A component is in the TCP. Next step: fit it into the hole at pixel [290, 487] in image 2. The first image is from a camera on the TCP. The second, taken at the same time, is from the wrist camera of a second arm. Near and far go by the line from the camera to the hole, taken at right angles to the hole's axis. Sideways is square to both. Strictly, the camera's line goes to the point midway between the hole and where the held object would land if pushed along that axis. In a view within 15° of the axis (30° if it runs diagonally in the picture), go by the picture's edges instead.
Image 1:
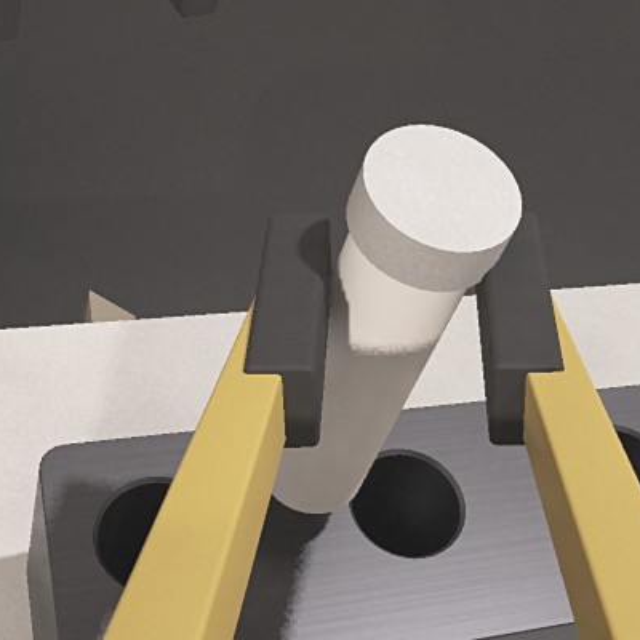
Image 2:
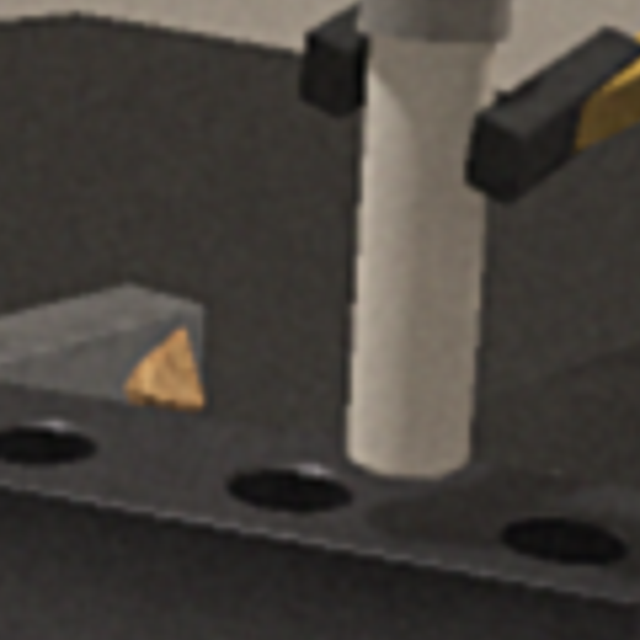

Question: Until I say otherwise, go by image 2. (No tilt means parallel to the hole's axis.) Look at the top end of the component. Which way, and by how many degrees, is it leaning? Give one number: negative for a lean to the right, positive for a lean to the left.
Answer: +2°

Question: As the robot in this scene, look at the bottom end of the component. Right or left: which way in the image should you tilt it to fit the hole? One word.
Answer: left

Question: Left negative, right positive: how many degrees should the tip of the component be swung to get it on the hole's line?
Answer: -2°

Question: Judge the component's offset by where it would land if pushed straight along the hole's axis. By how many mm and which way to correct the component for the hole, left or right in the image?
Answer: 17.5 mm left

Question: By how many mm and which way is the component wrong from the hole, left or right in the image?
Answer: 17.5 mm right

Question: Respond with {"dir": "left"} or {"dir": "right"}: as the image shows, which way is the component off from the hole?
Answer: {"dir": "right"}

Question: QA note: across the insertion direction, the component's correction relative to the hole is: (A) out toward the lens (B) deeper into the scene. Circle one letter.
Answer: B
